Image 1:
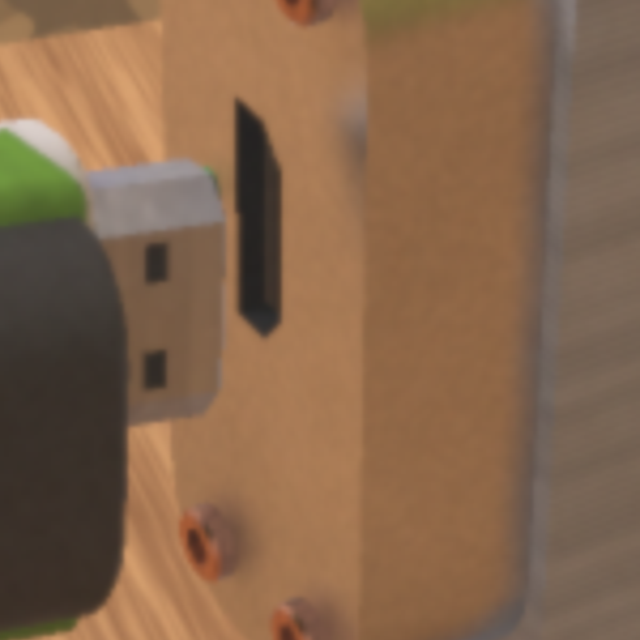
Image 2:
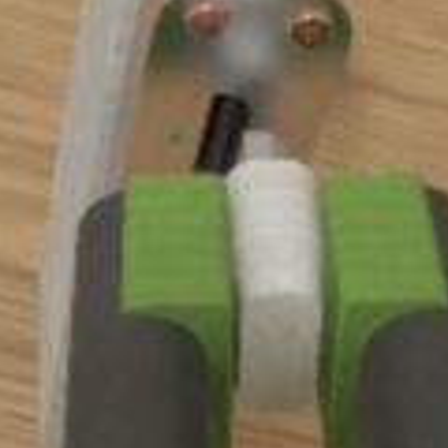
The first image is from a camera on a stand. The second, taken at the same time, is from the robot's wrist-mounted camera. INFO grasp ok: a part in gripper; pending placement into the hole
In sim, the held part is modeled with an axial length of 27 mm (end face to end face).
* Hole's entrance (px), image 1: [258, 227]
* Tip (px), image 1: [207, 292]
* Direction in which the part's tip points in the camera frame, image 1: [0.87, -0.19, 0.46]
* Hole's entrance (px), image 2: [222, 139]
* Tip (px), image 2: [263, 179]
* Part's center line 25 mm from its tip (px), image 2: [277, 339]
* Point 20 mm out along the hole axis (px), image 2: [237, 276]
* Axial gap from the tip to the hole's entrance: 5.8 mm
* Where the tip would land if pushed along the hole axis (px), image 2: [258, 142]
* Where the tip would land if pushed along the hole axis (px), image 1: [298, 262]

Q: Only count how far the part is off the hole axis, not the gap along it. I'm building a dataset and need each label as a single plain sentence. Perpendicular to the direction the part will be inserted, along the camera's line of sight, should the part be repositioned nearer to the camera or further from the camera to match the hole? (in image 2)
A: It should be repositioned nearer to the camera.

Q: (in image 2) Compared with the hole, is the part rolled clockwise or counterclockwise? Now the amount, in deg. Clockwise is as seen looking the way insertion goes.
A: Counterclockwise, 11 degrees

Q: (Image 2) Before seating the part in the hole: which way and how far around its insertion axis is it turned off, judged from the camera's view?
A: counterclockwise 11°

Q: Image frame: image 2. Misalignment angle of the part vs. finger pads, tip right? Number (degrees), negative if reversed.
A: 0

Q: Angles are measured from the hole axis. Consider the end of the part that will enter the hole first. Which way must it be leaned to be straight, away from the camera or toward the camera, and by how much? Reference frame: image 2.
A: Toward the camera, 9°
